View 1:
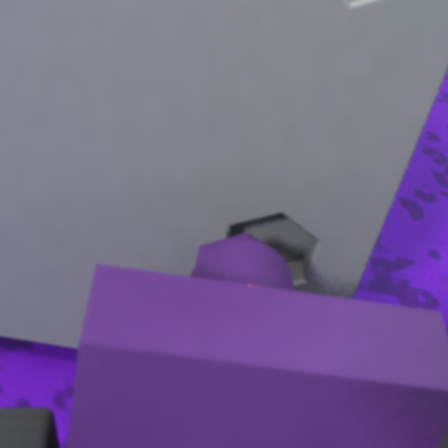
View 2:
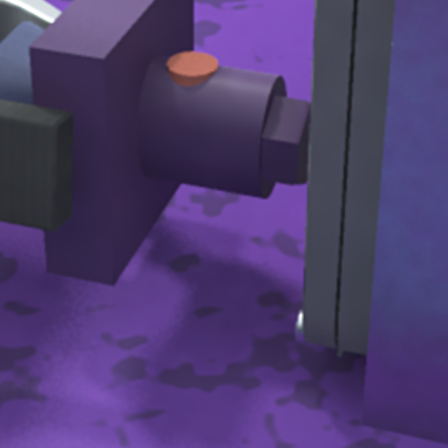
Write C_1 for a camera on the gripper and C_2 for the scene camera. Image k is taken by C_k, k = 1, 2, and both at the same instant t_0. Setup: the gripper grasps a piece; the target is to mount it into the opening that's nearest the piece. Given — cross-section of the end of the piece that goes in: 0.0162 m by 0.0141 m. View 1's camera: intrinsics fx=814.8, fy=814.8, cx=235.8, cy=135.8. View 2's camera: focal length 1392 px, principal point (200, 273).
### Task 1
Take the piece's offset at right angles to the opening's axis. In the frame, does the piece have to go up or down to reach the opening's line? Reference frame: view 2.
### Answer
It has to go down in the frame.
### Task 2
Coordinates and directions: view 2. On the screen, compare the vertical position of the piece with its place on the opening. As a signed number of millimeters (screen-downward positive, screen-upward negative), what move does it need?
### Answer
+3 mm
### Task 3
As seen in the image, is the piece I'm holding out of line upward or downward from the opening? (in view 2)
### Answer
upward
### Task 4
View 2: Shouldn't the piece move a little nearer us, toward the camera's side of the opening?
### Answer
Yes
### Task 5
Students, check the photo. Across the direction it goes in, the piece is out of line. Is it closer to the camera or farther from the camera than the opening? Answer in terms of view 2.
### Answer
Farther
